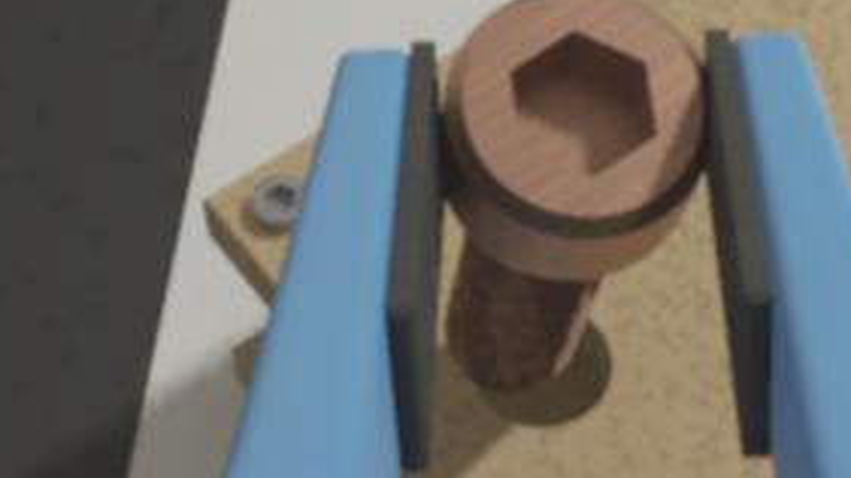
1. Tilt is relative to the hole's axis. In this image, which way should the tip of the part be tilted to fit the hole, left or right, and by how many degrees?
Right, 5 degrees
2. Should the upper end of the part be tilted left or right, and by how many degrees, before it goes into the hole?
Left, 5 degrees
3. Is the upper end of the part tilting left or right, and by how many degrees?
Right, 5 degrees
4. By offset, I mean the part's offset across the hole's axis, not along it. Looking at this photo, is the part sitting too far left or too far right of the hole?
It's sitting too far left.
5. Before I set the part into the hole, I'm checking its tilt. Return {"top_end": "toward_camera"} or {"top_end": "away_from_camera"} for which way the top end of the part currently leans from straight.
{"top_end": "toward_camera"}
